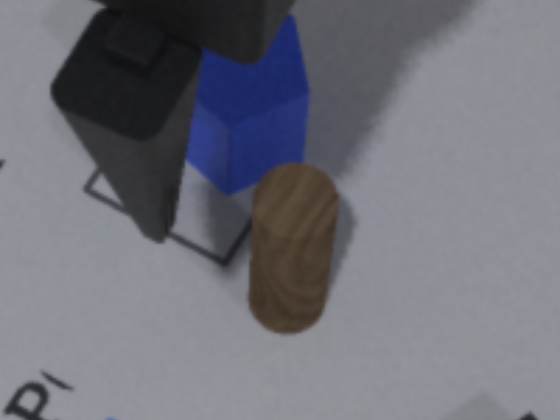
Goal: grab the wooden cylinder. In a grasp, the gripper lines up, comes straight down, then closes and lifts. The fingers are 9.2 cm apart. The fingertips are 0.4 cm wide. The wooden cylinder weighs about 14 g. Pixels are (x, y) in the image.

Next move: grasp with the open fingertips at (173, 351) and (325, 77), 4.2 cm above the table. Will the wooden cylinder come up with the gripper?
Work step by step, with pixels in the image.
Way in: clear.
The fingers overlap it by 1.8 cm from their tips.
They only catch its edge, so the first finger pushes it aside.
Answer: No.
